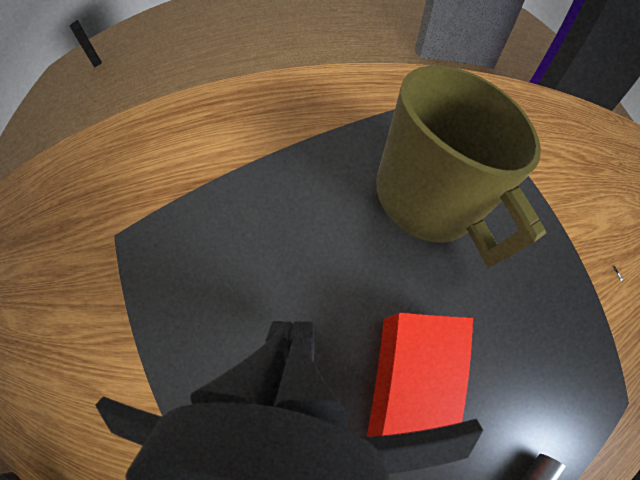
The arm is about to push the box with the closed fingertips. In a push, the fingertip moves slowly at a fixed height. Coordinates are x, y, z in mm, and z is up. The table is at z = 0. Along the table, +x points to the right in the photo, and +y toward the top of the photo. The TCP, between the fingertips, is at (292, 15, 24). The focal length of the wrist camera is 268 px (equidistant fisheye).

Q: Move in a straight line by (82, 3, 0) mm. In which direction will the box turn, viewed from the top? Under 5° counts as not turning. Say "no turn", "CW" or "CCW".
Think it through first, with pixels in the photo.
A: The push goes from (293, 337) to (453, 323).
In the photo, it goes mostly right.
The center of mass is at (418, 388). Projected to the push's height, it's at (423, 390).
The push's line passes above the center of mass.
Pushing right, above the center of mass, turns it clockwise.
Answer: CW

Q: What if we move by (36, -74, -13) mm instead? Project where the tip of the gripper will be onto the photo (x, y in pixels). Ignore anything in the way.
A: (362, 463)

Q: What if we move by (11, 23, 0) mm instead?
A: (317, 290)

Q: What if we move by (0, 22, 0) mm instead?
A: (294, 294)

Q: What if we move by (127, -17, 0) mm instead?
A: (518, 348)

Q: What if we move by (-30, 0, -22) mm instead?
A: (246, 335)
